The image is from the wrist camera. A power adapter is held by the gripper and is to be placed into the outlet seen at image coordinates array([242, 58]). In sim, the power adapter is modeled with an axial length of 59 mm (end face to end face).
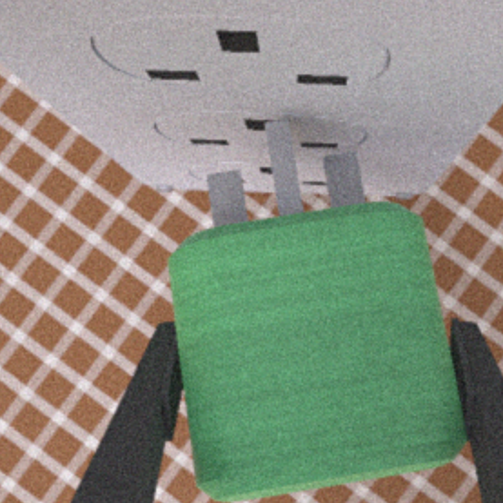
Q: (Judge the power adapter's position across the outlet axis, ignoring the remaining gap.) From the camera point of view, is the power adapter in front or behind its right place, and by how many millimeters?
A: Behind, 38 mm
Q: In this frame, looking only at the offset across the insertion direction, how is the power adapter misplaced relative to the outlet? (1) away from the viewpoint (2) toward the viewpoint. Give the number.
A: 1
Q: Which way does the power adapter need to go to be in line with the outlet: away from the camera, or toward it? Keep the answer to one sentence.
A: It needs to go toward the camera.
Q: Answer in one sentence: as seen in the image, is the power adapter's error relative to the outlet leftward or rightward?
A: Its error is rightward.
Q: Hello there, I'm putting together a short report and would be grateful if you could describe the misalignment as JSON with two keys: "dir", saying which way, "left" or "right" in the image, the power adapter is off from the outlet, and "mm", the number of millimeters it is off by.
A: {"dir": "right", "mm": 6}
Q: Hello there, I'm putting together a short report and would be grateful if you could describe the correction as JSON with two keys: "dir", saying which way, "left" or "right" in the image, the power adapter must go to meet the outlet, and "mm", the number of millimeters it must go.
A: {"dir": "left", "mm": 6}
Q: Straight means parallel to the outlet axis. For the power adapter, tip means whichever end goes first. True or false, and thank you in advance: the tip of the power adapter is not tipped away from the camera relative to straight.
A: False
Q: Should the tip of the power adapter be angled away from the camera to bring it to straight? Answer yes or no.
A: no
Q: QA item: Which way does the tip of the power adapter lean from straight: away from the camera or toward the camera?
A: The tip leans 12° away from the camera.
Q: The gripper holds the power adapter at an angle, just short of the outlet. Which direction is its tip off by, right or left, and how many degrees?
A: Left, 10 degrees
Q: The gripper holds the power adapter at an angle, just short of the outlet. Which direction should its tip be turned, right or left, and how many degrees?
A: Right, 10 degrees
